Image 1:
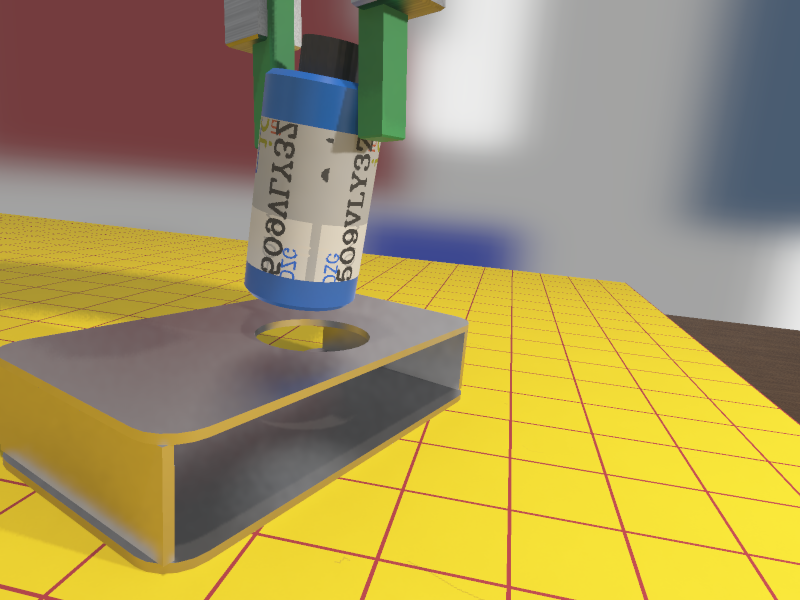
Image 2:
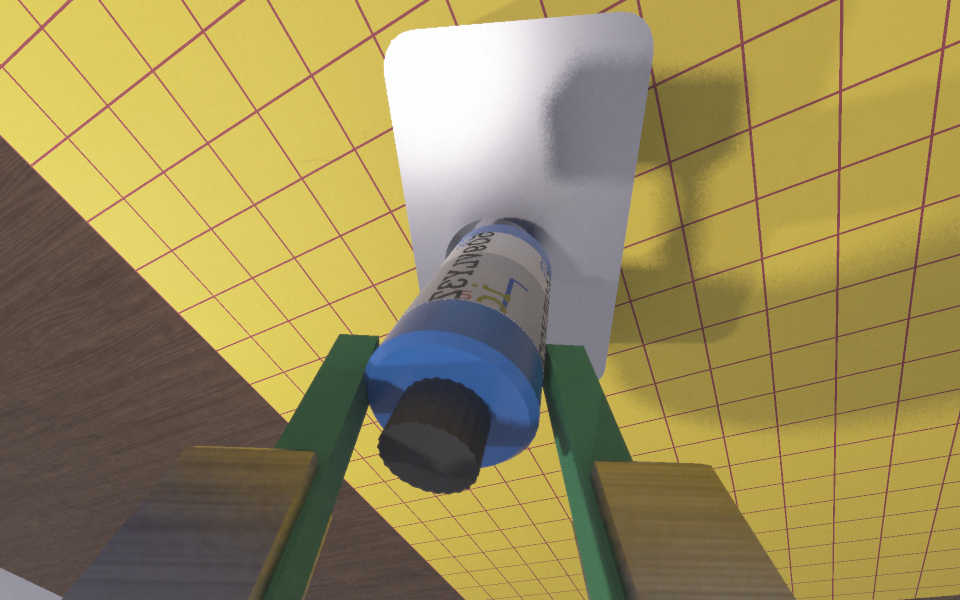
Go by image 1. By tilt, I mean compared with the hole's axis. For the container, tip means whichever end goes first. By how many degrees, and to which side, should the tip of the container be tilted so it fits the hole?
5° to the right
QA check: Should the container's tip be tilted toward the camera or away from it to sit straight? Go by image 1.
The tip should be tilted 6° toward the camera.
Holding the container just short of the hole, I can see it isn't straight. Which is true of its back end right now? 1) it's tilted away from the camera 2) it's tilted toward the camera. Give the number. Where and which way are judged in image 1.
2
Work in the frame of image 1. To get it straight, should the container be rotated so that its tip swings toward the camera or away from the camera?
Toward the camera
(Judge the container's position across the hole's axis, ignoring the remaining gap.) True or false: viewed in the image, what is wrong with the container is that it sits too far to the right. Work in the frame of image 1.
False
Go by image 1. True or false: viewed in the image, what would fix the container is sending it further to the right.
True
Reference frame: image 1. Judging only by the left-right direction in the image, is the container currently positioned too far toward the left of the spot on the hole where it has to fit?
Yes
